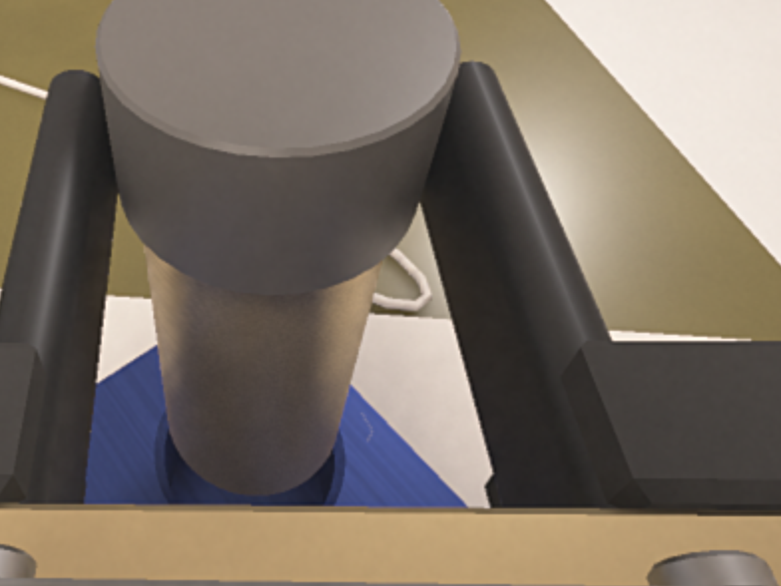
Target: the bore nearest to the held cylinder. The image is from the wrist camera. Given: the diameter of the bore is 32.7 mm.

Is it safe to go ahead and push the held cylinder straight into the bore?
Yes. It's lined up and straight, so slide it straight in.
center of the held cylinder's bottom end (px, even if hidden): (251, 413)
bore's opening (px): (248, 449)
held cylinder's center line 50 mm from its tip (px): (262, 233)
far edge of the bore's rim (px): (253, 371)
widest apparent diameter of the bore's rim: 175 px
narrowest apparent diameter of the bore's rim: 166 px
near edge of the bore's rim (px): (243, 540)
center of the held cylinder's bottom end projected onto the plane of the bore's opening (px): (249, 449)
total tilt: 0°
